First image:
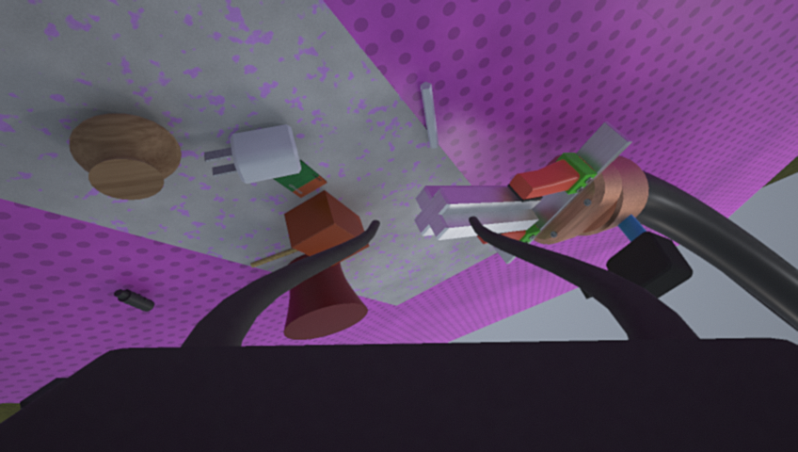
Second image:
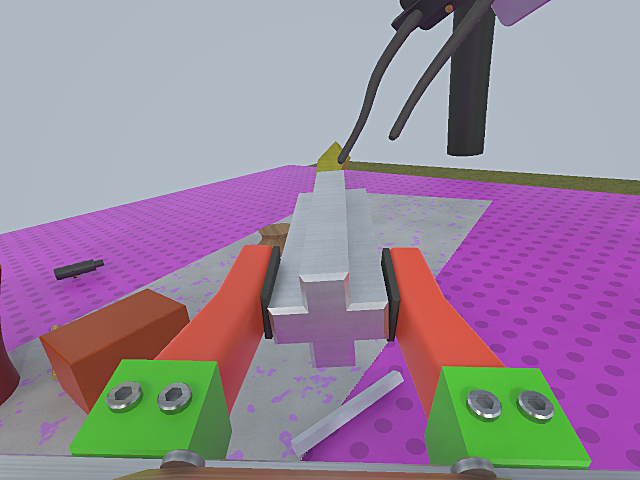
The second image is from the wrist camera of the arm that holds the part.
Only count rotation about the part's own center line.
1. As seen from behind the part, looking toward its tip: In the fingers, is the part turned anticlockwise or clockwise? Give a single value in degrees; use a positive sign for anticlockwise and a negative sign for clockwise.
6

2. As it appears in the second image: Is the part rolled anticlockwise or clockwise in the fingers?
Anticlockwise

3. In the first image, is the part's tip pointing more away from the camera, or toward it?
Toward

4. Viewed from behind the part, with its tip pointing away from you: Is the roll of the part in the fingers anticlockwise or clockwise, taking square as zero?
Anticlockwise

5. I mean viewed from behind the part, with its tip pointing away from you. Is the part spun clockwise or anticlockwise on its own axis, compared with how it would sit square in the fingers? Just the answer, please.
Anticlockwise
